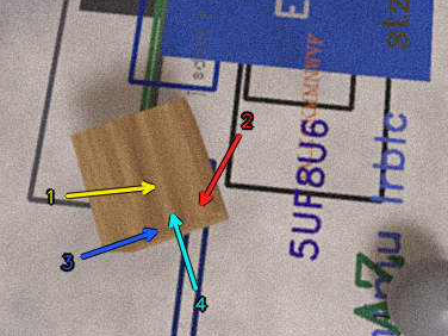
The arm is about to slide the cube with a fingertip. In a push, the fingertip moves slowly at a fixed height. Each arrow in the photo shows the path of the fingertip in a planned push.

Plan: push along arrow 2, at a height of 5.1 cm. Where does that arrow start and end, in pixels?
From (239, 135) to (201, 203)

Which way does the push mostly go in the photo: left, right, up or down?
down

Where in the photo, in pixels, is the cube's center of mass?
(156, 180)

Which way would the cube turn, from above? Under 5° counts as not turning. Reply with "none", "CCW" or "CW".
CW
